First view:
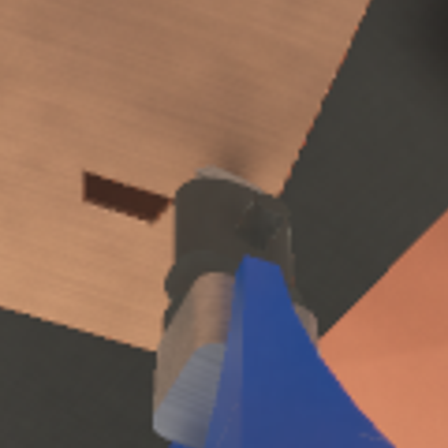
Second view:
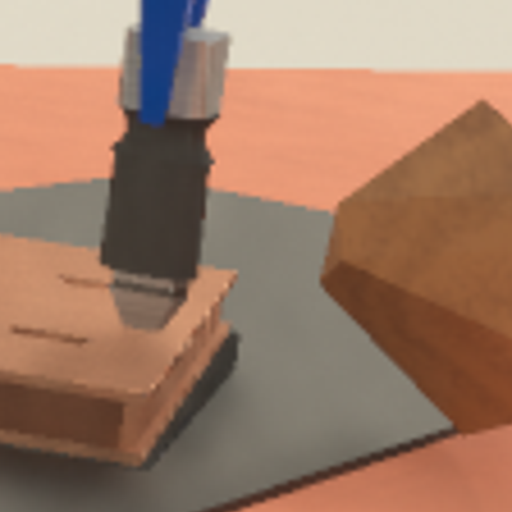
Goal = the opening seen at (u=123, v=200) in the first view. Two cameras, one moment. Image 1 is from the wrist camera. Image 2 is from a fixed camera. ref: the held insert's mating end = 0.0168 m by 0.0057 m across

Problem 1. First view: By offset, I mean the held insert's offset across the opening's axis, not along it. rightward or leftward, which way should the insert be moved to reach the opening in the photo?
leftward
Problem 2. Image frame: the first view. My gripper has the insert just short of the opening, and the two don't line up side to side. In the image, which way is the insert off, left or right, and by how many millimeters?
Right, 19.5 mm
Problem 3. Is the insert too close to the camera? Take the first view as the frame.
Yes.
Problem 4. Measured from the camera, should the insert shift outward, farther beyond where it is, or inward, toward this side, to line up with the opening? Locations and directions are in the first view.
Outward
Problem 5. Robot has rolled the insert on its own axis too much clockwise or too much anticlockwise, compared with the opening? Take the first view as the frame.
clockwise
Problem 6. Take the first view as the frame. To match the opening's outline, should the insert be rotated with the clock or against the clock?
against
